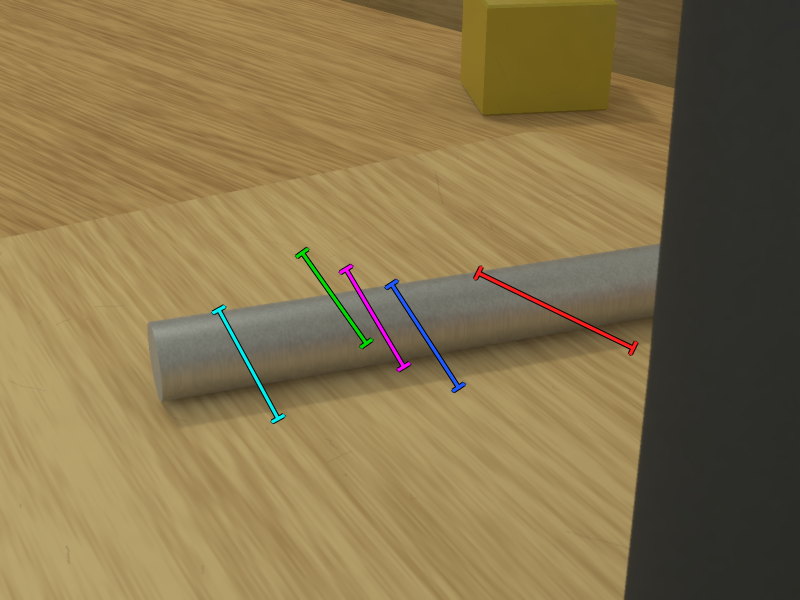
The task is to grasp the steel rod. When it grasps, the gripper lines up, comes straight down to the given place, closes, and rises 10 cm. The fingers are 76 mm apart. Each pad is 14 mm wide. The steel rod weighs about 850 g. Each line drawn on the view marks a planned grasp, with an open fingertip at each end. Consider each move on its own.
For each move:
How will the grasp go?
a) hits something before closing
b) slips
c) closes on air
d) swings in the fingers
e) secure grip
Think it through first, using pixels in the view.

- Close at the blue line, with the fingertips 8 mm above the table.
Open fingertips: (391, 284) and (458, 387)
Way in: clear.
The fingers overlap it by 19 mm from their tips.
Width at the pads: 26 mm
Once gripped, the pads press on it head-on.
Weight: about 850 g
Center of mass: (433, 316), 5 mm horizontally from the middle of where it's gripped
The pads can hold that.
Answer: e

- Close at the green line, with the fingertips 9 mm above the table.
Open fingertips: (302, 252) and (366, 343)
Way in: a finger hits the steel rod at (385, 297).
Answer: a

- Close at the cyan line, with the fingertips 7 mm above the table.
Open fingertips: (218, 309) and (278, 418)
Way in: clear.
The fingers overlap it by 19 mm from their tips.
Width at the pads: 26 mm
Once gripped, the pads press on it head-on.
Weight: about 850 g
Center of mass: (433, 316), 67 mm horizontally from the middle of where it's gripped
That's more twist than the pads can resist.
Answer: d

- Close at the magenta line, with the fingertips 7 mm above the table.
Open fingertips: (346, 269) and (403, 366)
Way in: clear.
The fingers overlap it by 19 mm from their tips.
Width at the pads: 26 mm
Once gripped, the pads press on it head-on.
Weight: about 850 g
Center of mass: (433, 316), 17 mm horizontally from the middle of where it's gripped
The pads can hold that.
Answer: e
